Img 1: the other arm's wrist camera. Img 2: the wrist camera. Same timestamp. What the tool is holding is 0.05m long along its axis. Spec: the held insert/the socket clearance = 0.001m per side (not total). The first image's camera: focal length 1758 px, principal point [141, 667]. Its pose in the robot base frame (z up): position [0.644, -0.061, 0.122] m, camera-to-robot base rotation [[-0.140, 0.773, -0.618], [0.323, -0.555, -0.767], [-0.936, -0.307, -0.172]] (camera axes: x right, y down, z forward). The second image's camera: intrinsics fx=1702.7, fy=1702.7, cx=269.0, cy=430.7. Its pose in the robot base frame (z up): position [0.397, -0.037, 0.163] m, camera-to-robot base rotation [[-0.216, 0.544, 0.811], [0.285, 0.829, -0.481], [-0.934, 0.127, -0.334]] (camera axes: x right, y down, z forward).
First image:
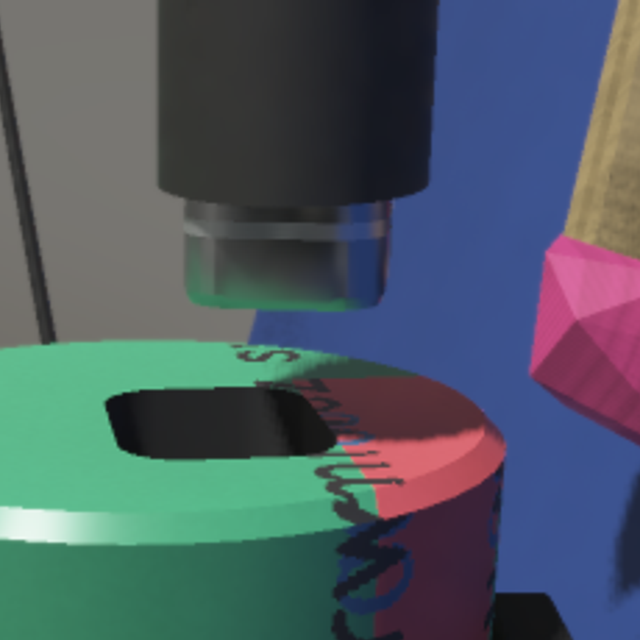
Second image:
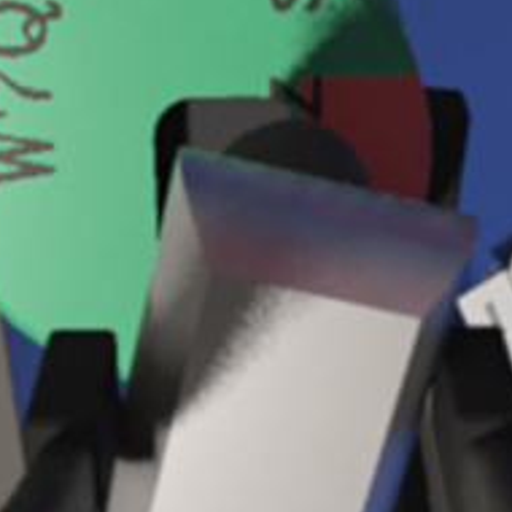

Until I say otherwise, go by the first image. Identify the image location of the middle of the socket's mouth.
[216, 420]
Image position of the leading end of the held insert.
[290, 286]
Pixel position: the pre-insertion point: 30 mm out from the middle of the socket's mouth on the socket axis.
[220, 15]
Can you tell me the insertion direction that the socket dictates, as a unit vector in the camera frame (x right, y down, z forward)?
[0.01, 0.92, 0.38]
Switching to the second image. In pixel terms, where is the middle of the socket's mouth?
[228, 192]
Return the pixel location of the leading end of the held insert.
[277, 222]
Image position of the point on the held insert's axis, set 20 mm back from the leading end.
[278, 290]
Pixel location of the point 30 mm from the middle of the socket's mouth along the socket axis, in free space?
[221, 290]
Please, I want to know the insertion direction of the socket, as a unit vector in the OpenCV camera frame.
[0.00, -0.45, 0.89]
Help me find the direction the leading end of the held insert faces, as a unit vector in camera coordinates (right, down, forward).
[0.00, -0.45, 0.89]
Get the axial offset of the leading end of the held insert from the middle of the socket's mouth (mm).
10
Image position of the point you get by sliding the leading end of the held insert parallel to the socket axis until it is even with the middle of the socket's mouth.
[277, 191]
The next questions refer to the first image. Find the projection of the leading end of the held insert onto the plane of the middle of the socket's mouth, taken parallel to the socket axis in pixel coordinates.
[286, 418]
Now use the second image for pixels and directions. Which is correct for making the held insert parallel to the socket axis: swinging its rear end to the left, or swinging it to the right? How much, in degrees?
0 deg
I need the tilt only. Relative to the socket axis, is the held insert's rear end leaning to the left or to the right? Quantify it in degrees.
0 deg
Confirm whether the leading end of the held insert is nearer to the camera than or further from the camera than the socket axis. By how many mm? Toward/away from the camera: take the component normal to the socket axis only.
0 mm
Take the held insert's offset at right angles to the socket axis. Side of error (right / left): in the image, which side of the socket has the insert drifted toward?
Right
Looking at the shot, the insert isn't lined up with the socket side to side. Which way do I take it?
Left
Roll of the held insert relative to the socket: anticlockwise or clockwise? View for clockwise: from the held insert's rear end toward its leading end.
Clockwise
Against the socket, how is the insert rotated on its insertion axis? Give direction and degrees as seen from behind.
Clockwise 14°
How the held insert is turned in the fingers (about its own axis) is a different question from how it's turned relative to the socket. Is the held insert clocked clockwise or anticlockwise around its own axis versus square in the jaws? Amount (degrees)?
14 deg clockwise
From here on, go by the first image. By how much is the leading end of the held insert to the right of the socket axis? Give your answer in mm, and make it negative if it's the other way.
6
